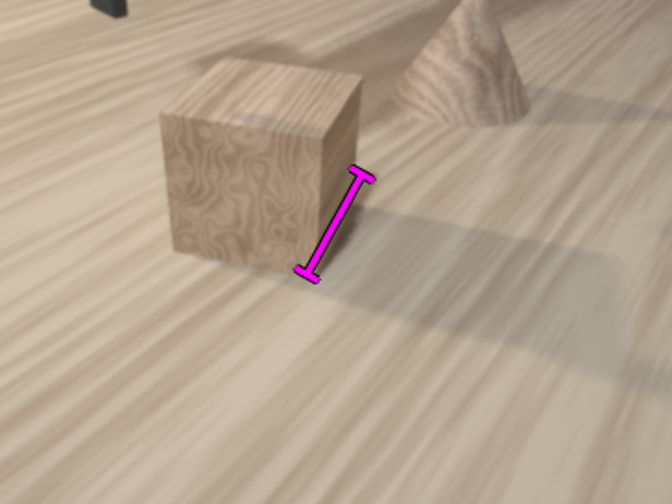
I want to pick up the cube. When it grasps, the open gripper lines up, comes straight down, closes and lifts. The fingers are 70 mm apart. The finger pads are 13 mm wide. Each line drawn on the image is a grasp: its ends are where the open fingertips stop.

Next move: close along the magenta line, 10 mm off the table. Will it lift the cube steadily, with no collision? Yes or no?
Yes
